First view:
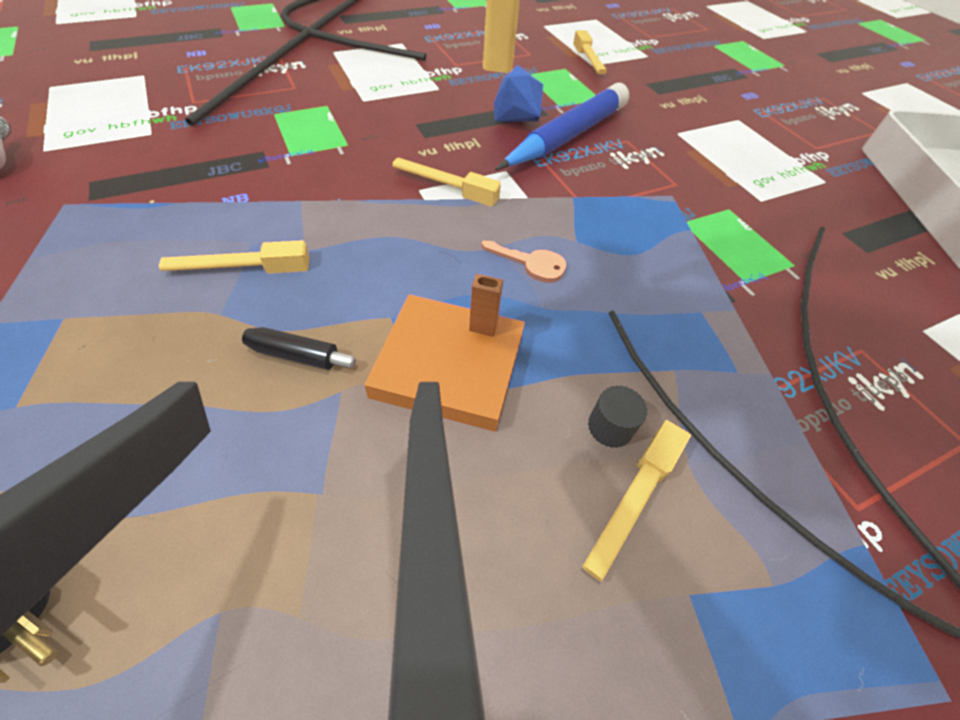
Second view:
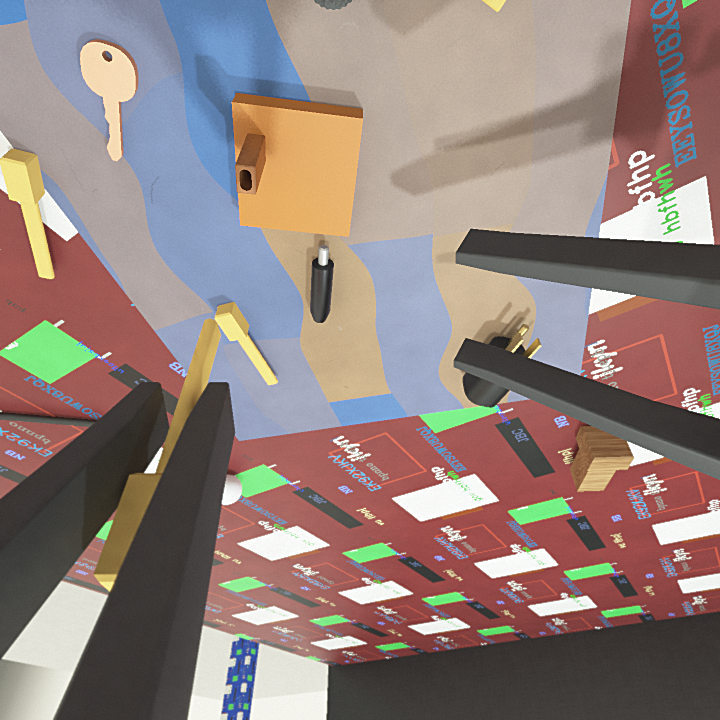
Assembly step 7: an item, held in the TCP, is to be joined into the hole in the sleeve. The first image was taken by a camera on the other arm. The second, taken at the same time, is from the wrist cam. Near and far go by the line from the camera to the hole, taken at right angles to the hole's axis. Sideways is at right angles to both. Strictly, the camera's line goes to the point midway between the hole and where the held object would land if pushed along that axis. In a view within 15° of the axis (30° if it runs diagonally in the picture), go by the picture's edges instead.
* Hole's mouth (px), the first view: (487, 282)
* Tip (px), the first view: (497, 68)
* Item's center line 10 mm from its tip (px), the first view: (501, 25)
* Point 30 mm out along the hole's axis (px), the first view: (493, 223)
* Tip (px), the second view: (212, 328)
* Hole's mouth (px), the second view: (245, 180)
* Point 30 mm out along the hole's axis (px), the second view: (232, 220)
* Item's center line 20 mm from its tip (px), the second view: (196, 381)
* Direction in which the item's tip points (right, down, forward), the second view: [0.00, -0.73, 0.68]
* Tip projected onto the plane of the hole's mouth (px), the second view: (255, 187)
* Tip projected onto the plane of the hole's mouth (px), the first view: (479, 286)

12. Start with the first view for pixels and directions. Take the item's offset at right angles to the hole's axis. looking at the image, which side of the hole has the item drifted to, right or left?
left

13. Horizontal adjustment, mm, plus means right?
3 mm

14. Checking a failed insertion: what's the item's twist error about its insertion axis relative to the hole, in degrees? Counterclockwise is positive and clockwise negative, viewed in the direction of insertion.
7°

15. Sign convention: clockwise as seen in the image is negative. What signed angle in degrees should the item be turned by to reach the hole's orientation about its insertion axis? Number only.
-7

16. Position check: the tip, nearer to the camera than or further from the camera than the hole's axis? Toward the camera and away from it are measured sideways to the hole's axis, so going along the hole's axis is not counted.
Nearer

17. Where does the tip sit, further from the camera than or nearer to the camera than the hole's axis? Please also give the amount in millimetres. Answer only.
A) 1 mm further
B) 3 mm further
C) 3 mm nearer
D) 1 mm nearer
C
